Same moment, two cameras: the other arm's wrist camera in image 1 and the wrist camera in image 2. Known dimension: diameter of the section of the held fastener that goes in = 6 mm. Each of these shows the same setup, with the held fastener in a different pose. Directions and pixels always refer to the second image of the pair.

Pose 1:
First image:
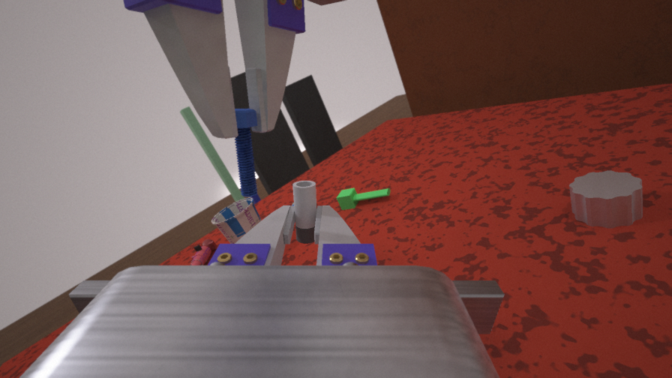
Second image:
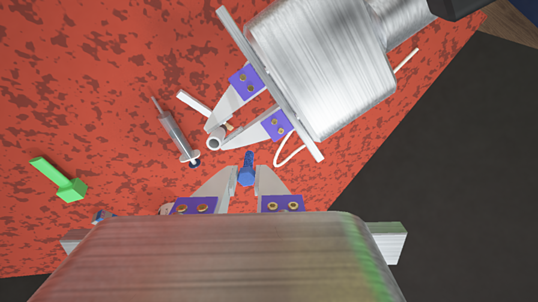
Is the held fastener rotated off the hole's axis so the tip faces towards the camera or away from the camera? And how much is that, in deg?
1° away
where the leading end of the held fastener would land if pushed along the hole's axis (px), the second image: (249, 153)
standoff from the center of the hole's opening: 1.3 mm

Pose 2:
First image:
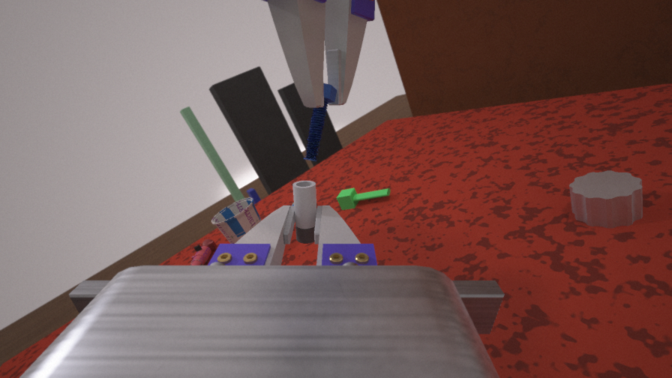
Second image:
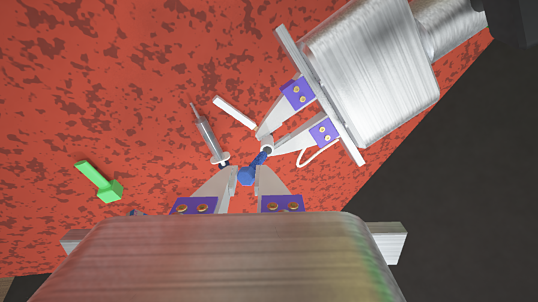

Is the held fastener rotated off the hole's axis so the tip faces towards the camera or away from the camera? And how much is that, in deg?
1° away

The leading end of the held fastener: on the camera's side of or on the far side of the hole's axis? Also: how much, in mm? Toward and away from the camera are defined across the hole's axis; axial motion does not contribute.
1.8 mm to the camera's side
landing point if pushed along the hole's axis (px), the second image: (263, 148)
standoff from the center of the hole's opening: 10.1 mm

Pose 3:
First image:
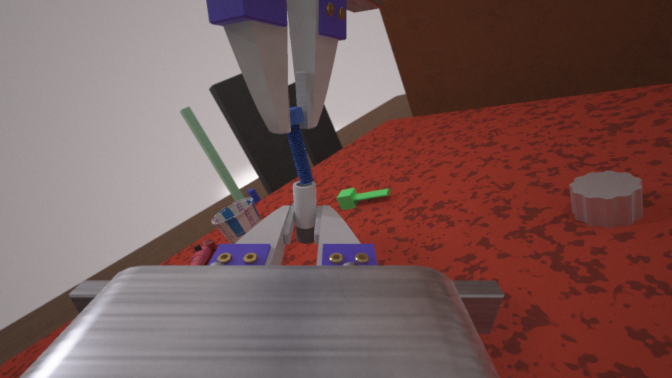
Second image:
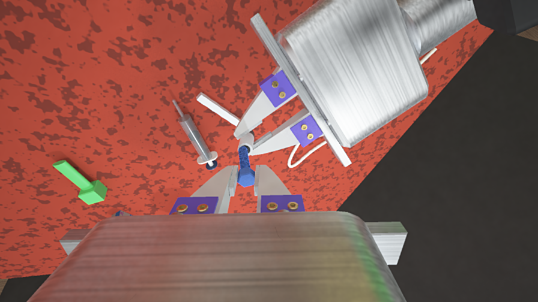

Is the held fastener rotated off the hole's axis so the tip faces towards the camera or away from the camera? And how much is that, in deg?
5° towards
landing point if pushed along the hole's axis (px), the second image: (242, 149)
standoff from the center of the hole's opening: 0.7 mm
